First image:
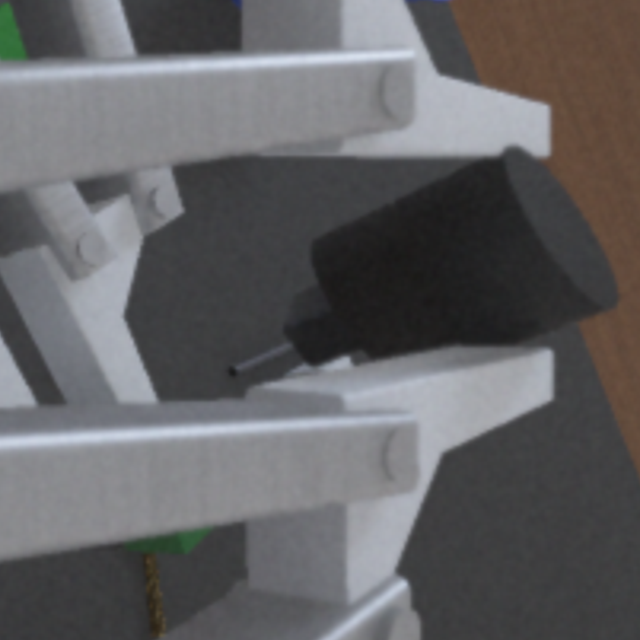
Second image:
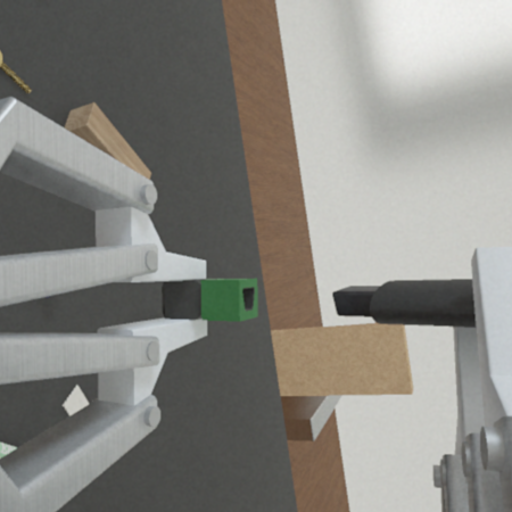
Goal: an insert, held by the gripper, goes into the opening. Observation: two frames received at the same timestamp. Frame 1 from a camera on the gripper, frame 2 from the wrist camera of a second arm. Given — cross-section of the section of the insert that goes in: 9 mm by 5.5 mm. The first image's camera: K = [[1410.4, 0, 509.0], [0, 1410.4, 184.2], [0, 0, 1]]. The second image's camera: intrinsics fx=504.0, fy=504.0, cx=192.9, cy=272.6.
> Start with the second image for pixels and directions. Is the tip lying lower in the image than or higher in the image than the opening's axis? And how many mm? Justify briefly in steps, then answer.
Tip at [341, 301], opening at [248, 298]
Gap along the axis ≈ 27.7 mm
Pushed straight in, it lands at [220, 300]
Its miss has a component of 1.4 px toward the bottom of the picture
Scale that way ≈ 3.97 px/mm
Offset = 1.4 / 3.97 = 0.4 mm
So: Lower, 0.4 mm
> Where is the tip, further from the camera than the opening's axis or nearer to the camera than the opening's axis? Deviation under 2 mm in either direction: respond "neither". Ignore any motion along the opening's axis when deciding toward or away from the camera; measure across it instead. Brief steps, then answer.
The second image: tip at [341, 301], opening at [248, 298]
The first image: tip at [307, 336], opening at [192, 481]
Let g be the gap along the axis, d the offset away from the second image's camera, and s the offset downward in the second image
s ≈ 0.4 mm
In the second image it looks 19.5 mm out along the axis: 0.94 g + 0.34 d = 19.5
In the first image it looks -16.4 mm across the axis (down is positive): 0.85 d + 0.52 s = -16.4
Solving: g = 27.8 mm, d = -19.5 mm
So: Nearer
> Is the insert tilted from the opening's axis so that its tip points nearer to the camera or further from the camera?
Further
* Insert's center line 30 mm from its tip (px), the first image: [500, 254]
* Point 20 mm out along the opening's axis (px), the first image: [311, 483]
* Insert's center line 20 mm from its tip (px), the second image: [444, 302]
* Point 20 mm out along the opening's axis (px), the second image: [324, 299]
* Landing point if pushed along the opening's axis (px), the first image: [138, 345]
